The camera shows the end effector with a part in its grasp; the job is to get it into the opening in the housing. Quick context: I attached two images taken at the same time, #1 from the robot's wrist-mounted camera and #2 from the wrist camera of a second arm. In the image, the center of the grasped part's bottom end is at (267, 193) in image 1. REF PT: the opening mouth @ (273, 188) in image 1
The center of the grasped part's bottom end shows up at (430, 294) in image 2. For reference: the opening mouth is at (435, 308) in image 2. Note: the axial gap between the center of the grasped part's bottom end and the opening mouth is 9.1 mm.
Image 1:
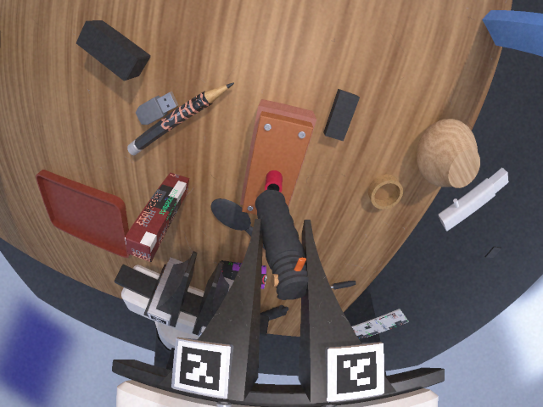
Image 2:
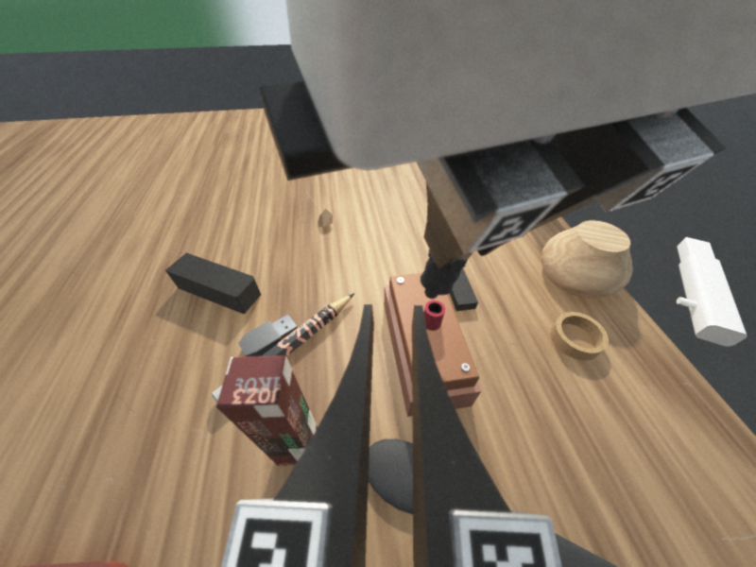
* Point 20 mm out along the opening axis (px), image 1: (271, 210)
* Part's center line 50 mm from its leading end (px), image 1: (288, 265)
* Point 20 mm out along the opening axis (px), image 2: (441, 282)
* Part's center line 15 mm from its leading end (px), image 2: (441, 272)
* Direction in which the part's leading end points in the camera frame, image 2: [-0.21, 0.70, 0.68]
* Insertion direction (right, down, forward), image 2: [0.00, 0.66, 0.75]
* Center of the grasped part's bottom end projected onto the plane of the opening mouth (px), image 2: (428, 305)
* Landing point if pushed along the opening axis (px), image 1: (268, 185)
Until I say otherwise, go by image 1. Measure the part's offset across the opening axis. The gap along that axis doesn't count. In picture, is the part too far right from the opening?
No
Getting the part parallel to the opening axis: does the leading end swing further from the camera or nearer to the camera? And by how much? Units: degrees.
Nearer, 1.0°
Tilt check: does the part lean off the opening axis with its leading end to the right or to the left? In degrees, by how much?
Left, 12.8°
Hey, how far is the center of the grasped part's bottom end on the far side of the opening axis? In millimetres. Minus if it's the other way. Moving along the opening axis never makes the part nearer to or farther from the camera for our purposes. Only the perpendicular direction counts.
-2
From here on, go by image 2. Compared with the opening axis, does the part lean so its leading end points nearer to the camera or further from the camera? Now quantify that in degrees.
Nearer, 7.8°
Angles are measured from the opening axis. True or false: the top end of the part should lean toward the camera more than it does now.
True
